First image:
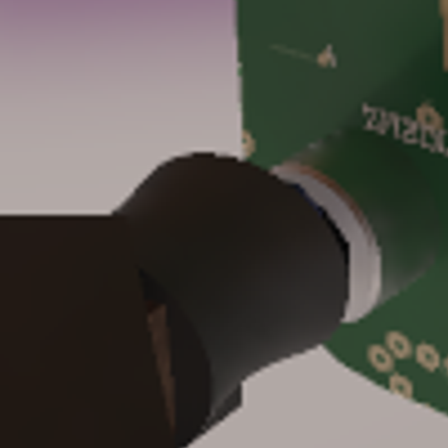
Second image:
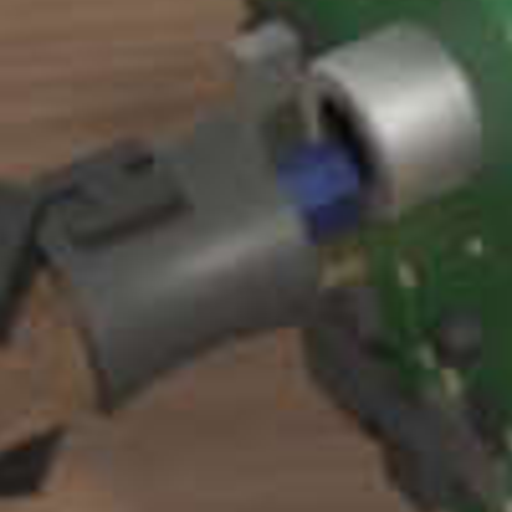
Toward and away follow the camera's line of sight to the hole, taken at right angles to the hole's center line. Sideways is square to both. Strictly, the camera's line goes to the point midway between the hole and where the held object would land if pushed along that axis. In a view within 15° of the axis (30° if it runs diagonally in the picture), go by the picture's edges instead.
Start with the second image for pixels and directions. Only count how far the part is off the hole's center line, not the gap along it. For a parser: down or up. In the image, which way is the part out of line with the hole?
down
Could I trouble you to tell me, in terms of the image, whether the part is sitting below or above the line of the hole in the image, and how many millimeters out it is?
Below, 2.2 mm
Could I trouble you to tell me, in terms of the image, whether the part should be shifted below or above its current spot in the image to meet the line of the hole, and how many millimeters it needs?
Above, 2.2 mm
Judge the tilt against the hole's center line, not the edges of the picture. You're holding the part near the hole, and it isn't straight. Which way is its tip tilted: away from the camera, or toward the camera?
toward
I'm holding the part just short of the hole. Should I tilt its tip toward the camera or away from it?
Away from the camera.
